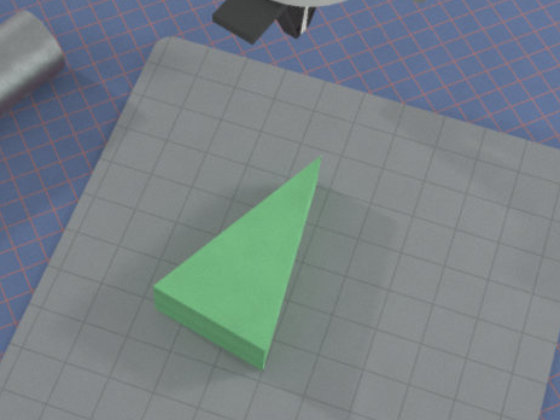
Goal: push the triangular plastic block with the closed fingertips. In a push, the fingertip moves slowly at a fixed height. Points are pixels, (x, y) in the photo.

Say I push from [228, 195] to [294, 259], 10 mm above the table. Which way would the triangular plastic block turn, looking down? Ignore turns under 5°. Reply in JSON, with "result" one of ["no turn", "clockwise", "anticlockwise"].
{"result": "clockwise"}
